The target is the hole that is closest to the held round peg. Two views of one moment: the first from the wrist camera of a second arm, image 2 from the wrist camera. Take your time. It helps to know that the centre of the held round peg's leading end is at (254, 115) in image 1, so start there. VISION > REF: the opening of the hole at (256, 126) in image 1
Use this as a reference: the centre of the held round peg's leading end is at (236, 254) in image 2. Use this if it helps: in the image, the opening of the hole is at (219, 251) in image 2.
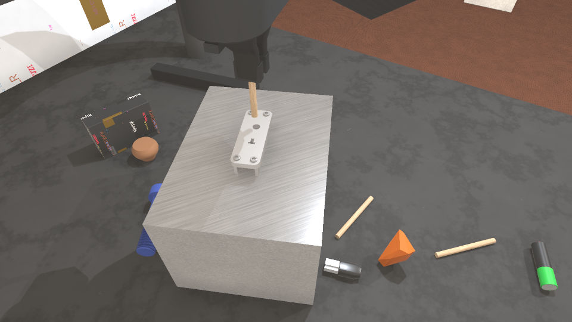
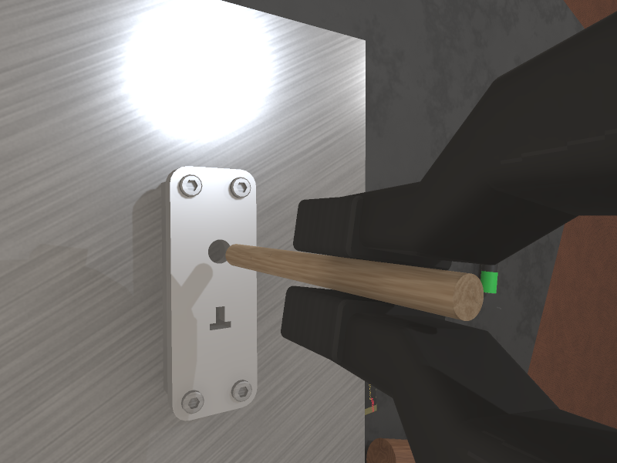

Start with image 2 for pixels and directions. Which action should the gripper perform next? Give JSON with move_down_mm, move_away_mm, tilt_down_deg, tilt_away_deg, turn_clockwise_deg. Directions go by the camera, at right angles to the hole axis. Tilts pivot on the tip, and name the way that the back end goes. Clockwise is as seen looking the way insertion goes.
{"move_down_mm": -0.1, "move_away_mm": 0.5, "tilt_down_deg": 0, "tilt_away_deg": 0, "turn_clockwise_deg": 0}
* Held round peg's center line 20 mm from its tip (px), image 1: (253, 97)
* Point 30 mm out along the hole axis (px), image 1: (254, 101)
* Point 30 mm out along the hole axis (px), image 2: (265, 259)
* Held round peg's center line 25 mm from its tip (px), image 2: (280, 263)
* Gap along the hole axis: 13.4 mm
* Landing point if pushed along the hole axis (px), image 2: (218, 251)
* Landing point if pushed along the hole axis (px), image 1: (255, 126)
